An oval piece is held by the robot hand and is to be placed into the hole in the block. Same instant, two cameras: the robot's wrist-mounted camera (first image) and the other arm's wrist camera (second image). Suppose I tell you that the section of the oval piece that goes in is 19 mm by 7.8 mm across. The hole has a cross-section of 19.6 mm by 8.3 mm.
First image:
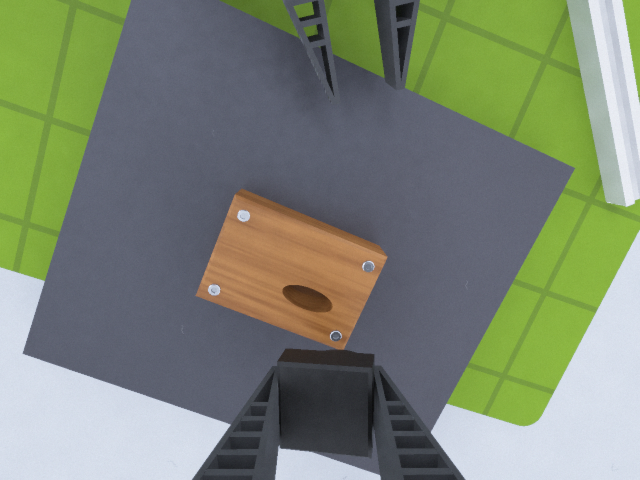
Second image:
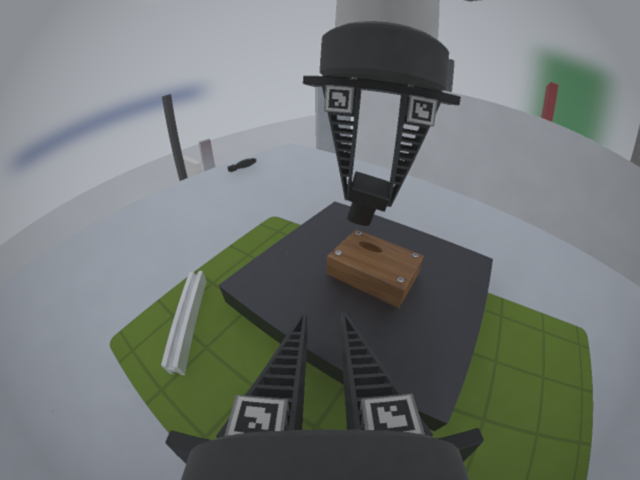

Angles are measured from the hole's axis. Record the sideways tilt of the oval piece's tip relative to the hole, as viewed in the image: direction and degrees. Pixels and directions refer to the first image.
Right, 12°

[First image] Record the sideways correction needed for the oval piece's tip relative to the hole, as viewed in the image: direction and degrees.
Left, 12°

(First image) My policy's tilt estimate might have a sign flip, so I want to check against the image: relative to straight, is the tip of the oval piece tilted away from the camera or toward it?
The tip is tilted away from the camera.

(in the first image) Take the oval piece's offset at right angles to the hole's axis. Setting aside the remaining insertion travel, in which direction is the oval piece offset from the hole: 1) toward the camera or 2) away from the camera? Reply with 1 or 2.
2

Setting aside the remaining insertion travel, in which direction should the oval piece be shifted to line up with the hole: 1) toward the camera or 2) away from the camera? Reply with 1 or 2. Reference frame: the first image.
1

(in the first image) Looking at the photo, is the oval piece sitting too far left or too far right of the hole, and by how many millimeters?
Too far right, 9.3 mm

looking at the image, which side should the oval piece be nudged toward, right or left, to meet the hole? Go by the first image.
left

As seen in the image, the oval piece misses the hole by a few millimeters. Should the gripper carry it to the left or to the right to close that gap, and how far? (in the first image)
To the left, 9.3 mm

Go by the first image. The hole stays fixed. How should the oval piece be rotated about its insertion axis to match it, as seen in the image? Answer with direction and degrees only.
clockwise 24 degrees

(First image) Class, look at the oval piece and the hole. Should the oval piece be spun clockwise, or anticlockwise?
clockwise
